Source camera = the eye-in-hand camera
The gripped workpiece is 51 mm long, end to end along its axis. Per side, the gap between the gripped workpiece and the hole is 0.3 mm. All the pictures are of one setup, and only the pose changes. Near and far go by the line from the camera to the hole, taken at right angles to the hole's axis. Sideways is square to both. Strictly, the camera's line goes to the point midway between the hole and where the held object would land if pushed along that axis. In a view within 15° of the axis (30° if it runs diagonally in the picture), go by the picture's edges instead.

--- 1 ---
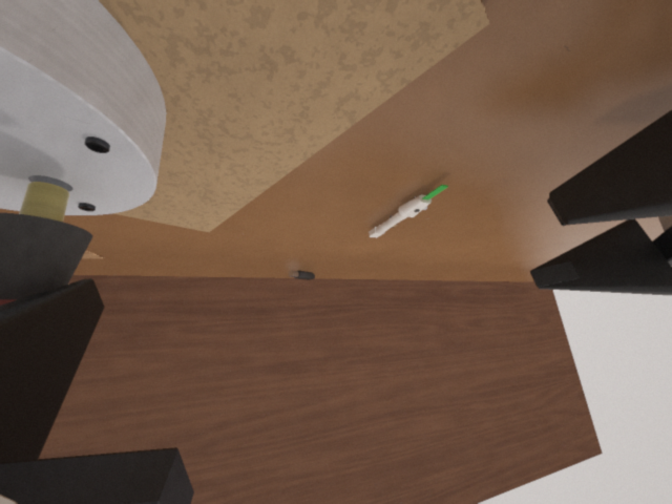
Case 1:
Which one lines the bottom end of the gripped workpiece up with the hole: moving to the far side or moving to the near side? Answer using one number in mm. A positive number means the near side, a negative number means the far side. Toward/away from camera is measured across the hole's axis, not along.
0

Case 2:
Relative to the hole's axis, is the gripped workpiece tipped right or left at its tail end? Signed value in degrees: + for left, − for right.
0

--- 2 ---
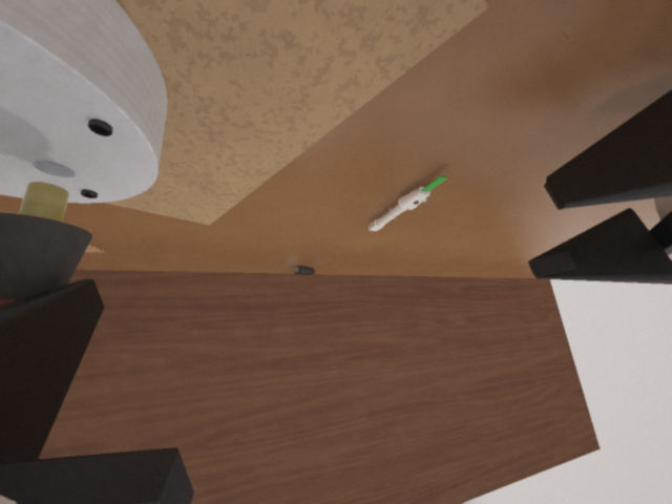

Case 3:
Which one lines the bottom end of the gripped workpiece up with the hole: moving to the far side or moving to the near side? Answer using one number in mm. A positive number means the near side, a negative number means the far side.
0

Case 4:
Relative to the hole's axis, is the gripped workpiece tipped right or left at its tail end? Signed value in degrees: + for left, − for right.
0

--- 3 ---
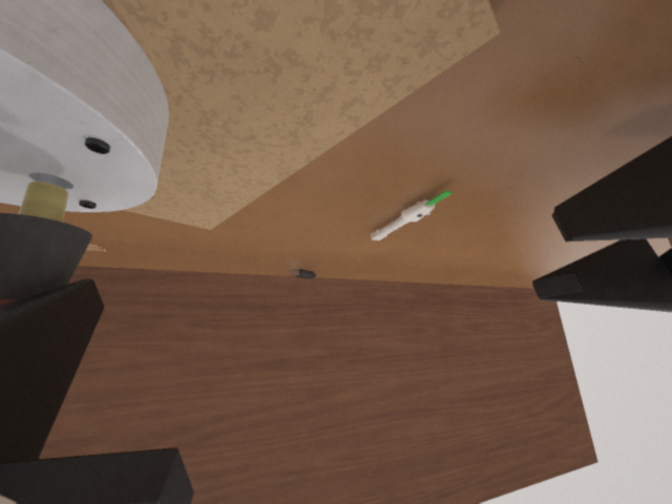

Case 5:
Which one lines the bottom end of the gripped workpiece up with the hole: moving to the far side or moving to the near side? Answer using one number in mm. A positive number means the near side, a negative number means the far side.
0

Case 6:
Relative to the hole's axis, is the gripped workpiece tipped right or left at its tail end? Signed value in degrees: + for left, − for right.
-1

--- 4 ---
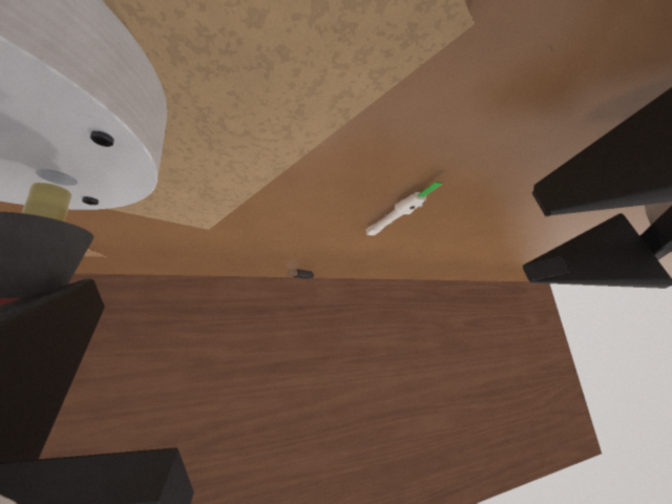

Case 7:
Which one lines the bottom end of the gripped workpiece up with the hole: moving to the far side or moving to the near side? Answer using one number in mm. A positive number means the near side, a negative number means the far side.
-2

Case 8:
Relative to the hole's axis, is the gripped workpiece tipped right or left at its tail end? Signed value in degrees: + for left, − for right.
1

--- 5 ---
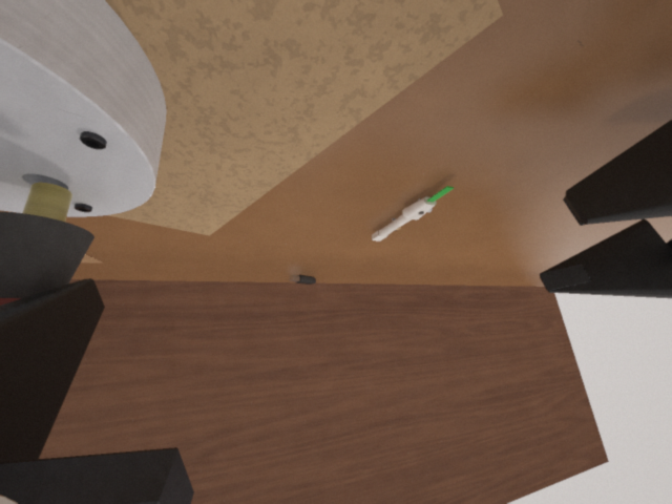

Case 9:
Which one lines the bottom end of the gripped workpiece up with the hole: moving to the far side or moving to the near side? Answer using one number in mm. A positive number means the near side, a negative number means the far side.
3

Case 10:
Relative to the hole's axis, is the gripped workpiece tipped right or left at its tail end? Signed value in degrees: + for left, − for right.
0

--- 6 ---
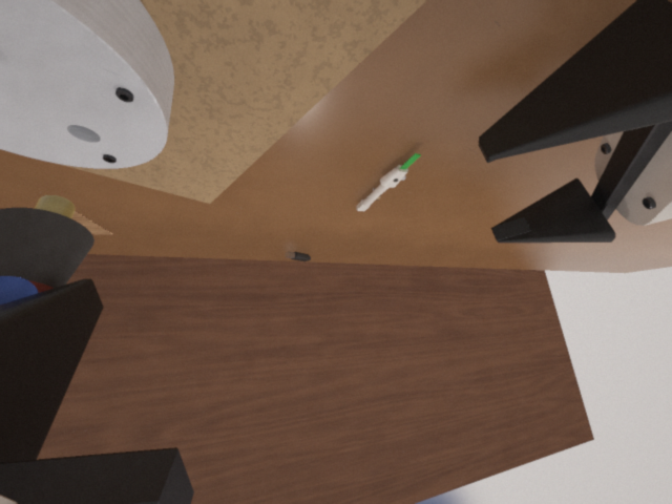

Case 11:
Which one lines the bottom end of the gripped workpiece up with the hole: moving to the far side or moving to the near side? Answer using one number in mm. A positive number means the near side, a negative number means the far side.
-3

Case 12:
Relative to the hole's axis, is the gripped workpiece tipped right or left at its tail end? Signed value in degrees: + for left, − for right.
5
